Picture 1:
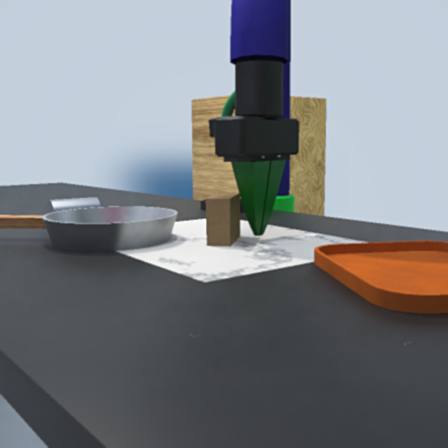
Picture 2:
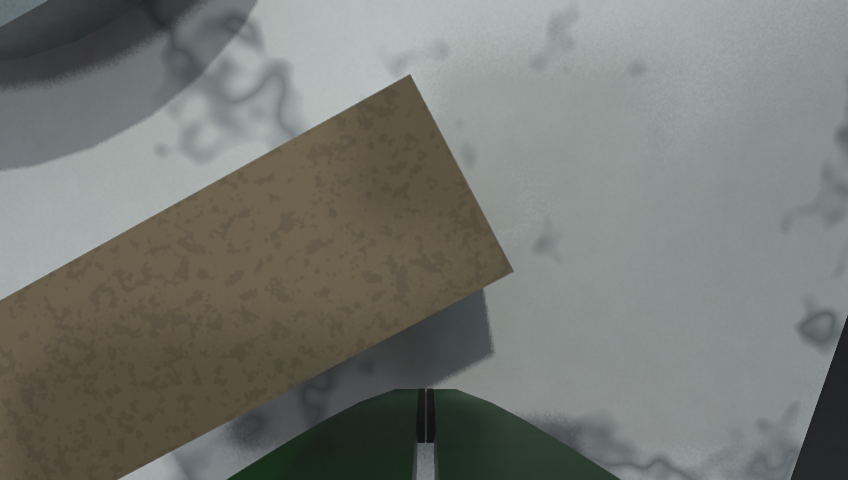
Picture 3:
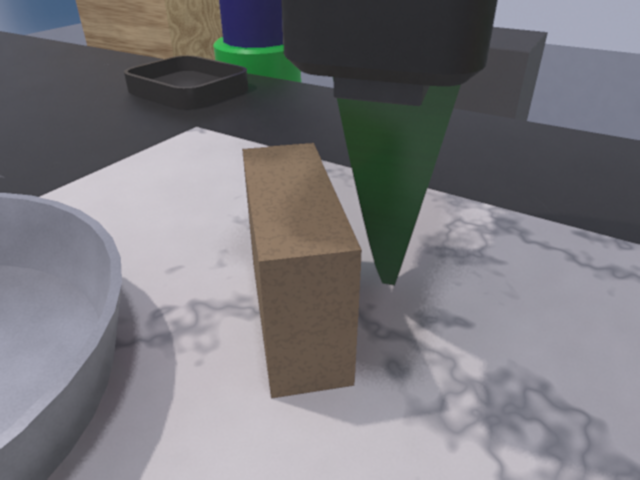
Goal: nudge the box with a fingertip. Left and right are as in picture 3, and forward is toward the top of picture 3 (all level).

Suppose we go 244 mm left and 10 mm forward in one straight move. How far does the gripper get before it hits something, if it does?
About 7 mm
